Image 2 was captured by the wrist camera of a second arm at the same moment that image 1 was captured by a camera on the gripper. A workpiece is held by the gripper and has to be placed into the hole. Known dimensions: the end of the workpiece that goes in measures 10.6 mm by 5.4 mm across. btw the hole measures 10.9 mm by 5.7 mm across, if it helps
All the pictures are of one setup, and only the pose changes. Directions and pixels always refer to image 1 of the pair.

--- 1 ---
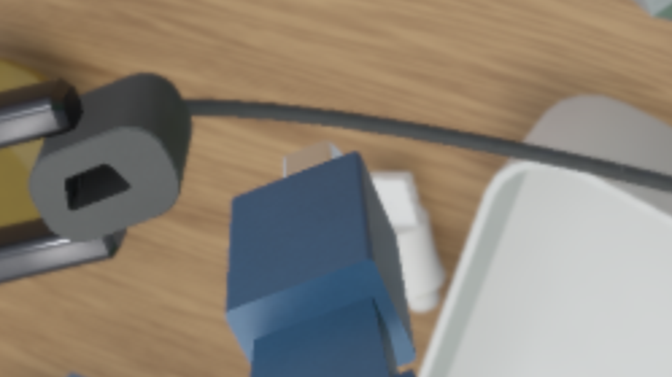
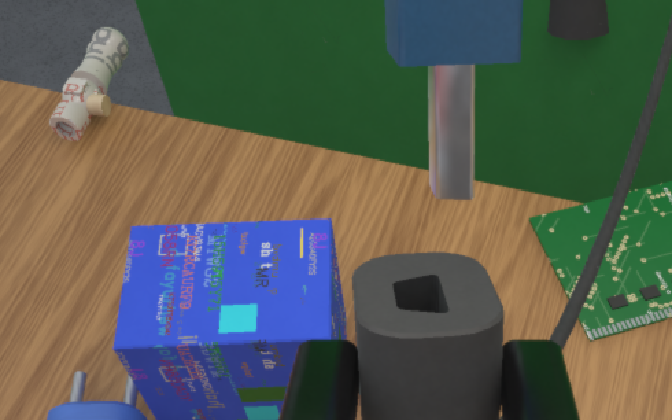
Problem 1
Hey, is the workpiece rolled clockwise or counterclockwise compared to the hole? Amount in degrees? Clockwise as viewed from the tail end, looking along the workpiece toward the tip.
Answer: counterclockwise, 0.8°
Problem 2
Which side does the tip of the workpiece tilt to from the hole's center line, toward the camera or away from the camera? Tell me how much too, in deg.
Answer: away, 1.2°
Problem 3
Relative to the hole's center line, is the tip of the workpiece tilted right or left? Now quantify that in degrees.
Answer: left, 1.9°
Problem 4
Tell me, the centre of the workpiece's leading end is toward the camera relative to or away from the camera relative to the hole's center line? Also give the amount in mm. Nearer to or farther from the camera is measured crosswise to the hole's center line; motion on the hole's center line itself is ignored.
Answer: toward, 11.0 mm
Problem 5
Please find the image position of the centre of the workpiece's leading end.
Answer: (312, 161)
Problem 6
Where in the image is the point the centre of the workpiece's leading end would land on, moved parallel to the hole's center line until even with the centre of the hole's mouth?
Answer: (312, 157)

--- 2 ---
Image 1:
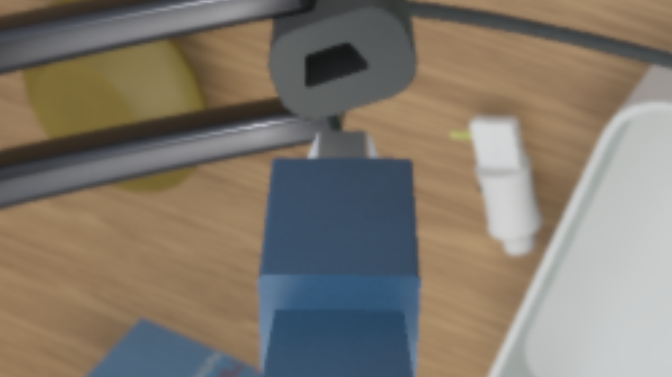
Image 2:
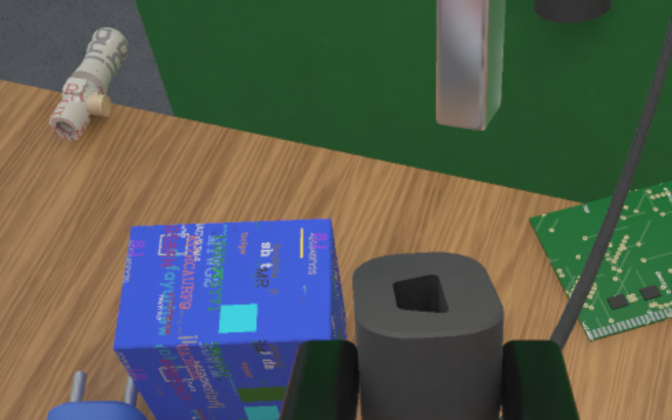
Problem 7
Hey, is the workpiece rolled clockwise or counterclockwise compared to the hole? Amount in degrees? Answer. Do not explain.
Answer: clockwise, 19.8°
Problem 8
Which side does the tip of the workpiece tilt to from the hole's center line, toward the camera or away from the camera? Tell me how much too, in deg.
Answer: toward, 1.1°
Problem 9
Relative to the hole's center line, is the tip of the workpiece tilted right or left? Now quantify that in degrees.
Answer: right, 0.8°
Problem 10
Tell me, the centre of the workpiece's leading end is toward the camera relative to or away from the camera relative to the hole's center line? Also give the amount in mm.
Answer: away, 5.1 mm
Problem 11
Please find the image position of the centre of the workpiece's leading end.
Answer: (343, 145)
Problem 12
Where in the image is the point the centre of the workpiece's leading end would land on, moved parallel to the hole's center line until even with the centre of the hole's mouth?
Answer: (343, 92)

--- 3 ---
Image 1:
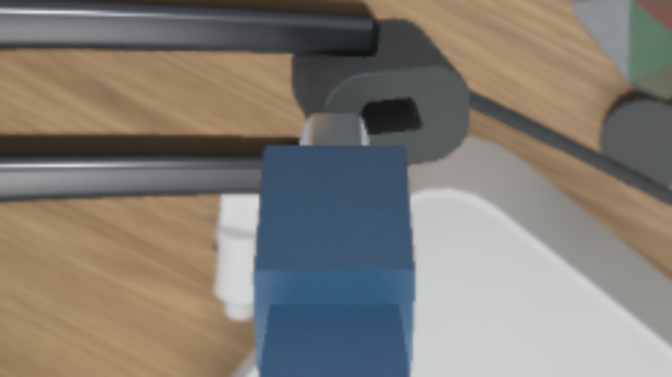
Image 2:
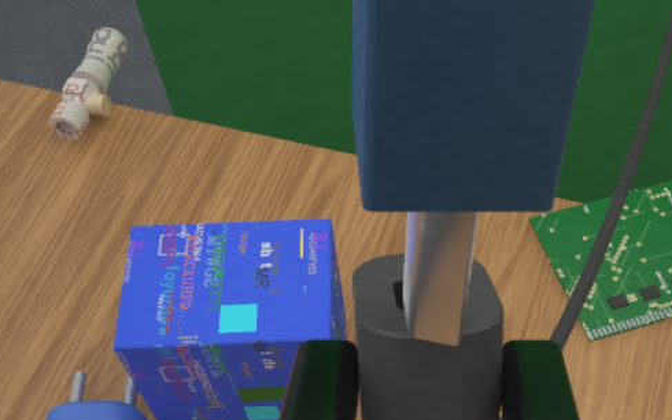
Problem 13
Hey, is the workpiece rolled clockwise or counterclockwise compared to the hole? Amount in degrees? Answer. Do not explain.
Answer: 0.0°
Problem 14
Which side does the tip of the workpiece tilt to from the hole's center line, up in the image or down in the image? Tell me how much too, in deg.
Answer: up, 2.3°
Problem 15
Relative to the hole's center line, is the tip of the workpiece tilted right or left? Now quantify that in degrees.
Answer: right, 14.9°
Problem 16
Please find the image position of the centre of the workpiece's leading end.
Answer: (335, 128)
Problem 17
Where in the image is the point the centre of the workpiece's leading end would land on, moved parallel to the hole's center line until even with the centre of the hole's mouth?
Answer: (332, 124)
